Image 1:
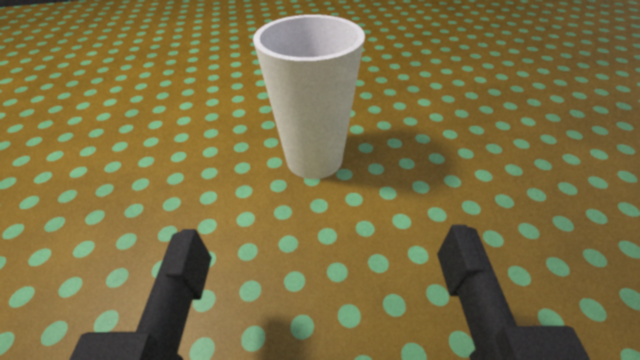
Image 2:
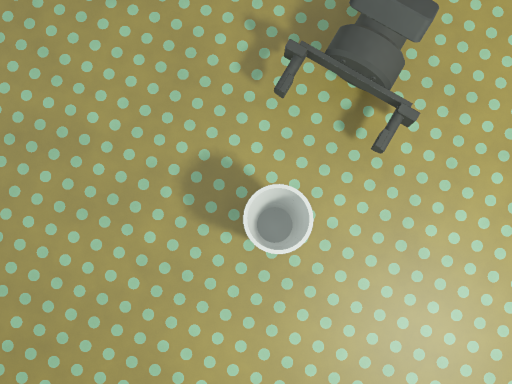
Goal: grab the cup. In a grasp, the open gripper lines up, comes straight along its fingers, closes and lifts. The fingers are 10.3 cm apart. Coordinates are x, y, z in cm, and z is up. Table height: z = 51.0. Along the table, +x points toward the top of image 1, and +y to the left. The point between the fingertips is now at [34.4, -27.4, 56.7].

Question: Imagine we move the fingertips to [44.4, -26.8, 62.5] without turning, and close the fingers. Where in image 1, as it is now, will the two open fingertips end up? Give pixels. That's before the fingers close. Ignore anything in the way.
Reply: [209, 15] and [408, 11]

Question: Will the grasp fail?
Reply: Yes
